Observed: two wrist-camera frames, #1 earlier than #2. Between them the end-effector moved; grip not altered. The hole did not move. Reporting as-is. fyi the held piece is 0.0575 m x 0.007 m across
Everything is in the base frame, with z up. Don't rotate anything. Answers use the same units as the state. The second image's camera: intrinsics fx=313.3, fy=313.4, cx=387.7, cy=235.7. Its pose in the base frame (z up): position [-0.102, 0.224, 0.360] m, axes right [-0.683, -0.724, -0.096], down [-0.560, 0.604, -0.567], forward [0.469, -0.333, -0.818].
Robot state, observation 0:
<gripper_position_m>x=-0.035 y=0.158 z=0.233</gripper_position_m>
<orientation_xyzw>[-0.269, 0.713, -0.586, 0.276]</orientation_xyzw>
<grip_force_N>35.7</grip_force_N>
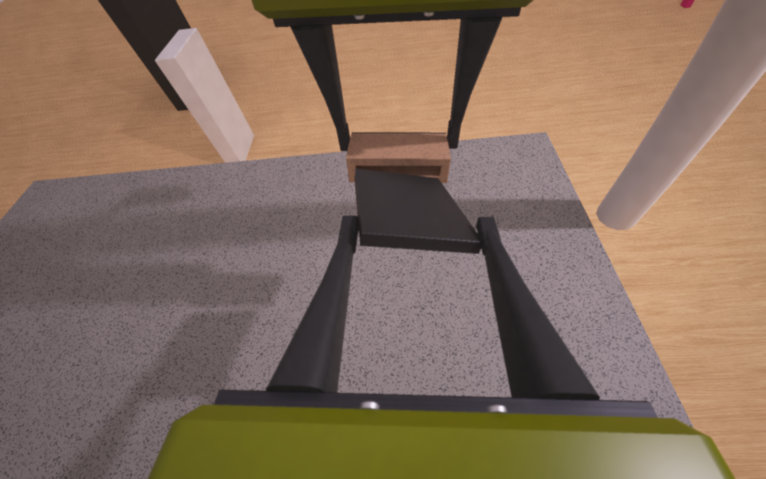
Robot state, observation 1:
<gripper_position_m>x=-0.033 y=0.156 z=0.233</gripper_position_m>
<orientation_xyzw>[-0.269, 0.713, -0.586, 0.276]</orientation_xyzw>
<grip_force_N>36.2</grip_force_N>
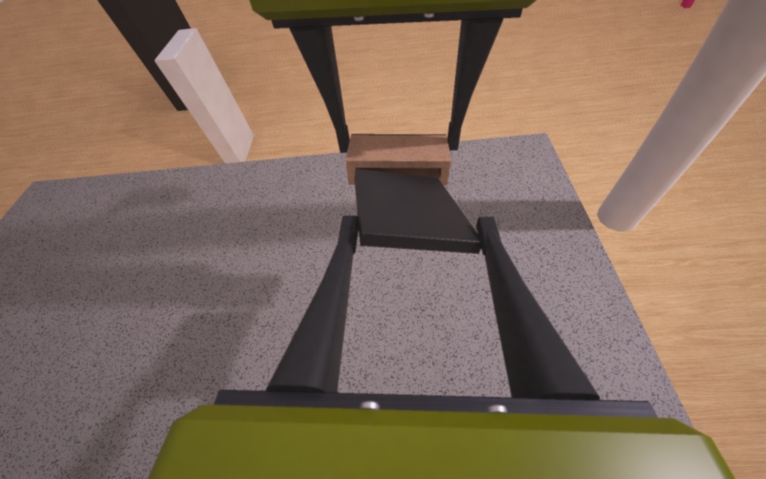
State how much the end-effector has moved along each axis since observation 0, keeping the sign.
x=0.002 y=-0.002 z=0.000
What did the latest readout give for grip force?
36.2 N
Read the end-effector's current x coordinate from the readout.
-0.033
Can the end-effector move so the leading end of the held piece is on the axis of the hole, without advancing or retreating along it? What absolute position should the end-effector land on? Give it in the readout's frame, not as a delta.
x=-0.033 y=0.156 z=0.233
